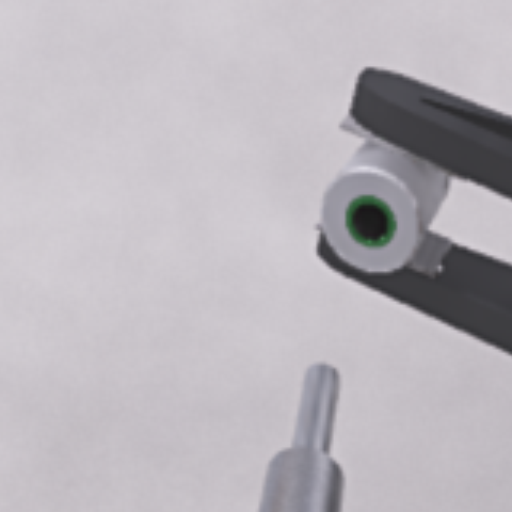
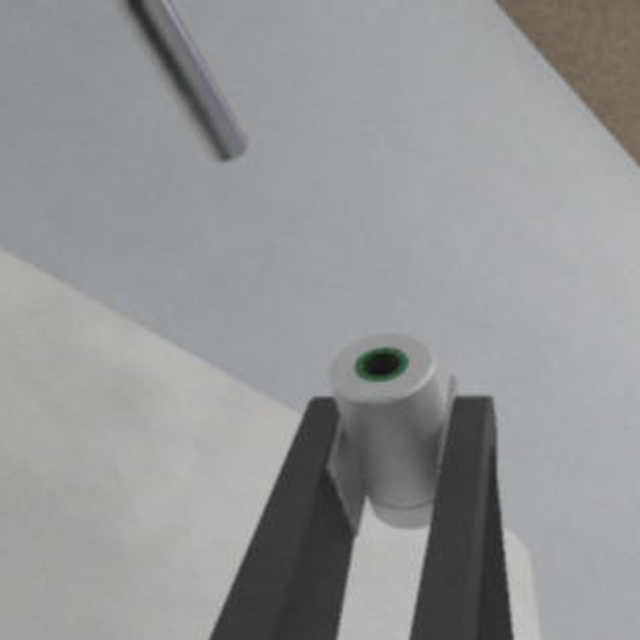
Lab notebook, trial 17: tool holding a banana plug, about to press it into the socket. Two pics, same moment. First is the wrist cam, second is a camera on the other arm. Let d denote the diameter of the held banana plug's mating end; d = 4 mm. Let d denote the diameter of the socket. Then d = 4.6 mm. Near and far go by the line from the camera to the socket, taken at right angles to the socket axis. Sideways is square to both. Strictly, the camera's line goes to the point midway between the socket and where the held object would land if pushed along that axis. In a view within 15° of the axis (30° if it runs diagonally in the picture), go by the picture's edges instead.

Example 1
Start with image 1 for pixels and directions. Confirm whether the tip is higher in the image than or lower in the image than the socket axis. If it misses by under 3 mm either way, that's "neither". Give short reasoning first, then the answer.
Tip at (323, 375), socket at (370, 222)
Gap along the axis ≈ 27.0 mm
Pushed straight in, it lands at (375, 288)
Its miss has a component of 67.2 px down in the image
Scale that way ≈ 8.23 px/mm
Offset = 67.2 / 8.23 = 8.2 mm
Answer: lower
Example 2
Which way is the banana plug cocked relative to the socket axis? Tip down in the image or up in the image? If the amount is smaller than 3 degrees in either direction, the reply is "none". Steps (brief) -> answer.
Tip at (323, 375)
20 mm back along its center line: (303, 491)
If it were straight, that would be at (273, 459)
The difference has a component of 33.4 px down in the image
At about 9.35 px/mm, that's 33.4 / 9.35 = 3.6 mm
Its back end leans asin(3.6 / 20) = 10° that way, so its tip points up in the image
Answer: up
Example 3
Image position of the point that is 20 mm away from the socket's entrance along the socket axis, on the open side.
(331, 279)
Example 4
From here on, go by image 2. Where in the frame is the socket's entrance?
(381, 364)
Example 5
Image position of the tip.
(230, 153)
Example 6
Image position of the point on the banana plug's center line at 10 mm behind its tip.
(166, 44)
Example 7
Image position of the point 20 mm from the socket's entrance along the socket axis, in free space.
(340, 208)
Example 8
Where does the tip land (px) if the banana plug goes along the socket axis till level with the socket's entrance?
(310, 379)
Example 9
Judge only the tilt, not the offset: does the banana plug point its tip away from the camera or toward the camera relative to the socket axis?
away
